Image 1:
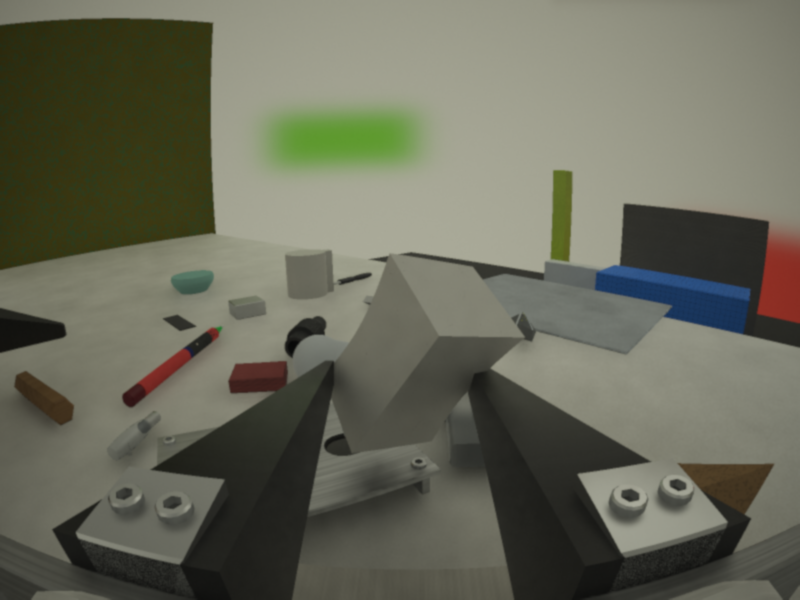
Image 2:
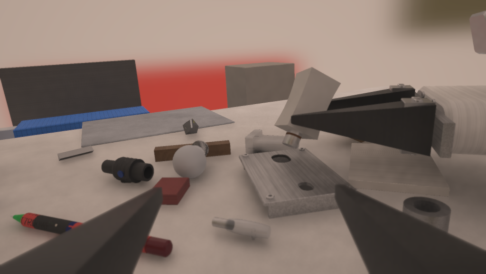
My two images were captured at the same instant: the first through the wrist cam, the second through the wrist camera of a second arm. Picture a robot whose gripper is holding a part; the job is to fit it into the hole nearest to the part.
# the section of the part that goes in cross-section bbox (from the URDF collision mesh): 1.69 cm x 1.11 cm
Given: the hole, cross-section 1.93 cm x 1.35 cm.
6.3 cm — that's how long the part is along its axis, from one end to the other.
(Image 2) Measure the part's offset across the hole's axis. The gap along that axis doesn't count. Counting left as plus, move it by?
7.1 mm
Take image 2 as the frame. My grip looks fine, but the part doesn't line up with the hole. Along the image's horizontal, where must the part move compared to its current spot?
To the left of it.
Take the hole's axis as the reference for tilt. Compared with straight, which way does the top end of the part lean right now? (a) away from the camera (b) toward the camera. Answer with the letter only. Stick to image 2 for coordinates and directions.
a
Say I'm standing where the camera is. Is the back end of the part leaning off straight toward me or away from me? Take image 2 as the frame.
Away
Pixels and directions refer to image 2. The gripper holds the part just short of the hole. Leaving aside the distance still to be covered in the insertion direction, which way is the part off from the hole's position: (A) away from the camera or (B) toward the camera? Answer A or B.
A
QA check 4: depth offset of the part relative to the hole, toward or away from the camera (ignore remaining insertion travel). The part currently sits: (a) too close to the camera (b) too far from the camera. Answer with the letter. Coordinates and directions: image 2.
b
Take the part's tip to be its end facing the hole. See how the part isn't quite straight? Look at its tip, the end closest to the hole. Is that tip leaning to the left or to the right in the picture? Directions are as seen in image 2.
Left
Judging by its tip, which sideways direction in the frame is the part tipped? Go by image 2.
Left
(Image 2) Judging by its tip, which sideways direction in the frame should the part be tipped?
Right
